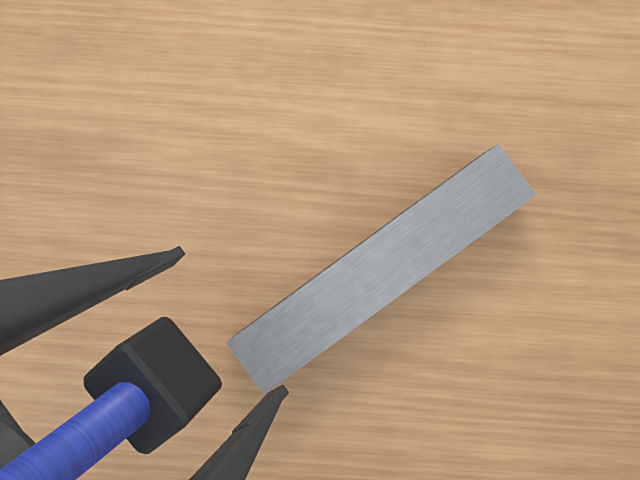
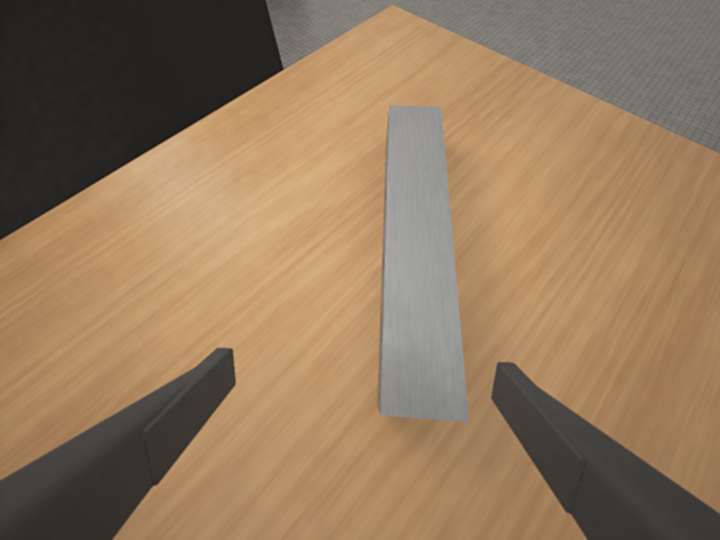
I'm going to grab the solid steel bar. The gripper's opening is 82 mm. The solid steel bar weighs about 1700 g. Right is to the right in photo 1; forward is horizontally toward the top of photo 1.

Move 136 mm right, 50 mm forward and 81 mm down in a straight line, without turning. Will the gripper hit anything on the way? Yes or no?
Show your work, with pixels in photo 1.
Path of the gripper's tip: (227, 323) to (449, 232)
Height above the table: 68 mm to -13 mm
After 133 mm, a finger hits the table at (446, 302).
Answer: Yes
